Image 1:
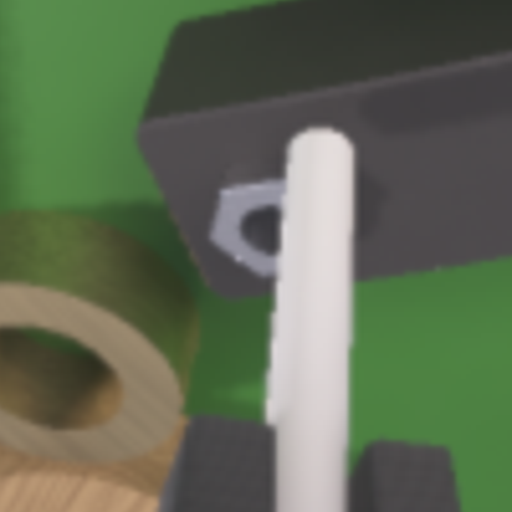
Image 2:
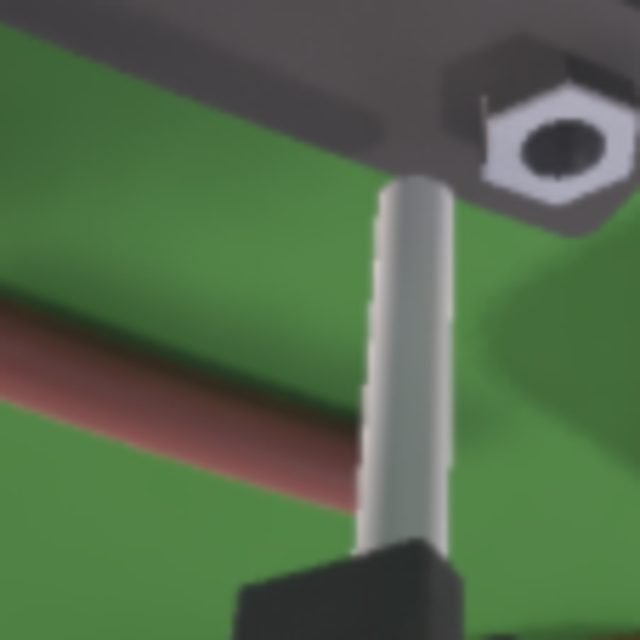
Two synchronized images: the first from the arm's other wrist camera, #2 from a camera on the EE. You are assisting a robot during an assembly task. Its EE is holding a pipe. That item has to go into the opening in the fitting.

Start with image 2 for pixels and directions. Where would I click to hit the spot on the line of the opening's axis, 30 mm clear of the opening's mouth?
(608, 423)
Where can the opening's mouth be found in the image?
(563, 149)
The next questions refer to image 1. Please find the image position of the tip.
(321, 155)
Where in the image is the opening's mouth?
(274, 231)
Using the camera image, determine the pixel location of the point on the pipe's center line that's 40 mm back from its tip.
(305, 445)
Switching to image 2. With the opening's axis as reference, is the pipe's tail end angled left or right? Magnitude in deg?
Left, 4°
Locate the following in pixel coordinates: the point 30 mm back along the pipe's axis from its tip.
(404, 474)
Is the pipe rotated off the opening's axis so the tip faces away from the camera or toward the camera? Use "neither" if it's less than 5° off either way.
neither
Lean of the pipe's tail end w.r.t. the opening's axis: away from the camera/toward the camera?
Toward
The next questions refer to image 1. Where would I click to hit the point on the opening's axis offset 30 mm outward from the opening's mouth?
(233, 438)
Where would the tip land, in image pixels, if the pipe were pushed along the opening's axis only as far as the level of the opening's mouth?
(322, 146)
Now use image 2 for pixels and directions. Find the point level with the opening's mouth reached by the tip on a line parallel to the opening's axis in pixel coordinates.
(415, 191)
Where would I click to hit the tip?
(416, 202)
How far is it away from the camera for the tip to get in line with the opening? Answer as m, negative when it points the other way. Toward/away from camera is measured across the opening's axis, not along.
-0.0032
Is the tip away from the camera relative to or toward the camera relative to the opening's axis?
Away
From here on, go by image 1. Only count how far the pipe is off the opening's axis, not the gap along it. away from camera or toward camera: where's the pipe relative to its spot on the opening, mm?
toward camera, 13.8 mm
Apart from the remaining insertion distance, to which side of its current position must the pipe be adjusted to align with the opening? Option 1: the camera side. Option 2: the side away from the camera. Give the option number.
2
